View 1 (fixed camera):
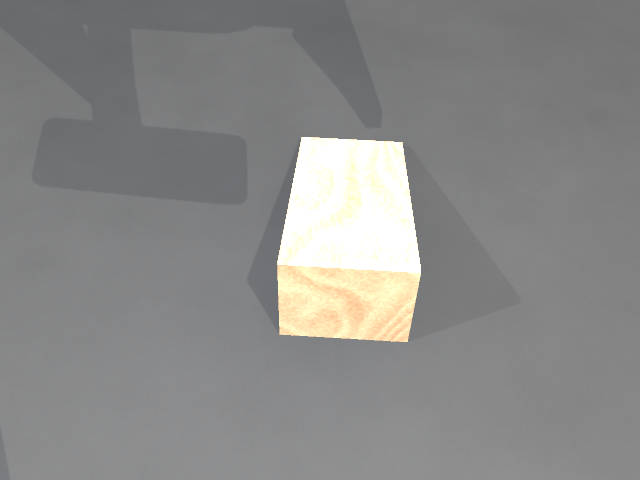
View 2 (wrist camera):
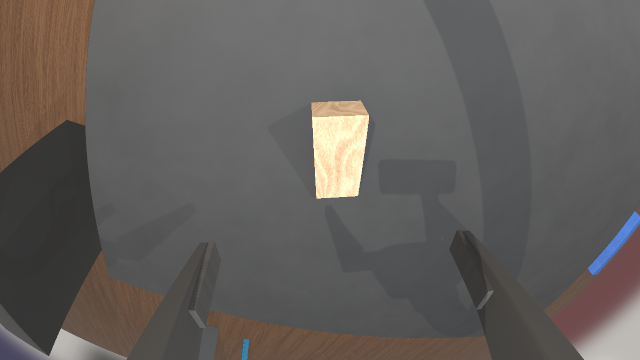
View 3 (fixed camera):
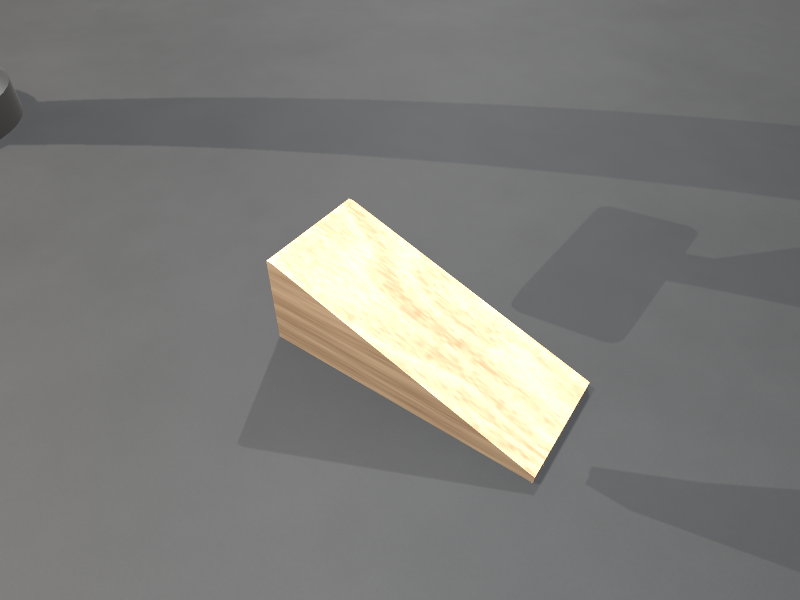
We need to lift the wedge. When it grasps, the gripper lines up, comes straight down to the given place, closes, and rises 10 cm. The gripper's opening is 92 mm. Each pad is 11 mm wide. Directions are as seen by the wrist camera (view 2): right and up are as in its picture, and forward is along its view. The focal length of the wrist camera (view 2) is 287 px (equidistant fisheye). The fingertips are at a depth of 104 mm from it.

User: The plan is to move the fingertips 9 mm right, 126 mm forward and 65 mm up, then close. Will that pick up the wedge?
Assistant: Yes.
